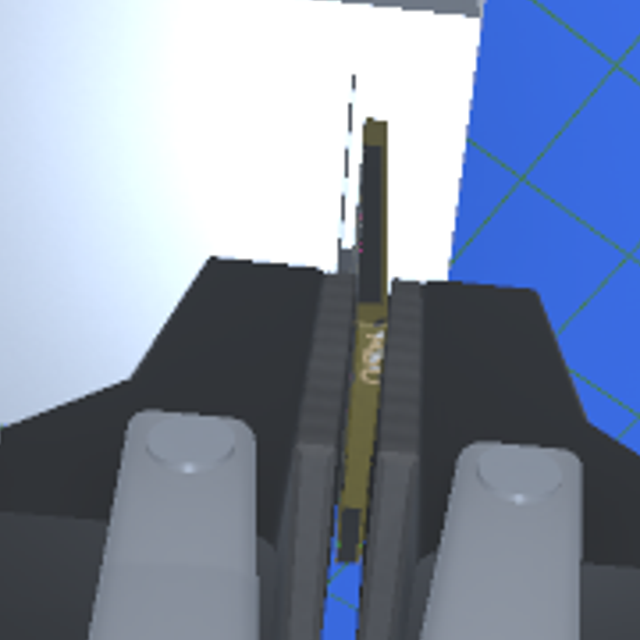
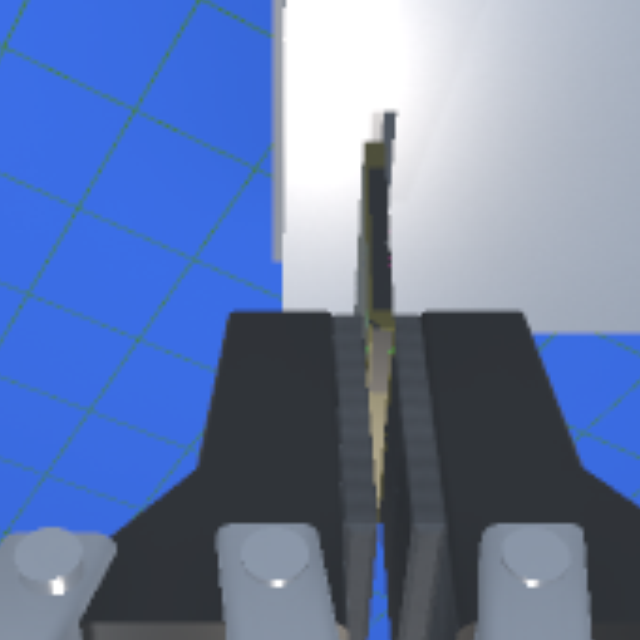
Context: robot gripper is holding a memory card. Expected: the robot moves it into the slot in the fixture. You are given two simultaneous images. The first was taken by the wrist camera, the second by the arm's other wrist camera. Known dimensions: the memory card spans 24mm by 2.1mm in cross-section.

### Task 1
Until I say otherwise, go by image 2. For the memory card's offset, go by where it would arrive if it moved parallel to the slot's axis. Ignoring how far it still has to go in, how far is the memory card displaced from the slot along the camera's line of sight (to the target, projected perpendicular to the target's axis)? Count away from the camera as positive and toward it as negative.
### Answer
-1 mm
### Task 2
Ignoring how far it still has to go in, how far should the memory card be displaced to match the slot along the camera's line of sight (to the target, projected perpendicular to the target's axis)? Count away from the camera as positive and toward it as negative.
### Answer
+1 mm
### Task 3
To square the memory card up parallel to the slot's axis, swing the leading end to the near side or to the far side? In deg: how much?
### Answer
near side, 7 deg
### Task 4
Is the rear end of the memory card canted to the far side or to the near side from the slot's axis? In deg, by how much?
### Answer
near side, 7 deg
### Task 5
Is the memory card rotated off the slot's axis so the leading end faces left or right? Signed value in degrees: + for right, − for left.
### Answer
+2
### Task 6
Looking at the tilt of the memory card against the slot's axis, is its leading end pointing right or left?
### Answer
right
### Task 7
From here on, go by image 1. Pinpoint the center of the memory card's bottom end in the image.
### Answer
(365, 231)
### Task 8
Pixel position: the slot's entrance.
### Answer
(354, 193)
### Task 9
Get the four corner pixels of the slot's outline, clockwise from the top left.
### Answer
(351, 73), (378, 76), (357, 301), (333, 298)
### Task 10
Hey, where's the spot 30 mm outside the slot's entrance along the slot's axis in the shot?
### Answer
(333, 340)
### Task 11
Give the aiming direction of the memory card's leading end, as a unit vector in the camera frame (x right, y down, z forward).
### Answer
[-0.03, -0.61, 0.79]
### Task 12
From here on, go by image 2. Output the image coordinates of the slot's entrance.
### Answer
(377, 206)
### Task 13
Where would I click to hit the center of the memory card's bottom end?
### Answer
(368, 244)
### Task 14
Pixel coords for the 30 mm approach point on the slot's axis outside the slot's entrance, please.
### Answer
(396, 401)
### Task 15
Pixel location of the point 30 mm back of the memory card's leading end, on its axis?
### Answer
(373, 427)
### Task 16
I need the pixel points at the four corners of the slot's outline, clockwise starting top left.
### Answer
(372, 110), (396, 110), (381, 292), (360, 292)
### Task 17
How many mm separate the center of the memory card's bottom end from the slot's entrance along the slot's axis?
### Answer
7 mm
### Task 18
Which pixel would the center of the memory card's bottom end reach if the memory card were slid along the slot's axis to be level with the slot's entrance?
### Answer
(364, 201)
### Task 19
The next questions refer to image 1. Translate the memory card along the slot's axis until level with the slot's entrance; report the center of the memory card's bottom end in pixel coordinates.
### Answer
(368, 201)
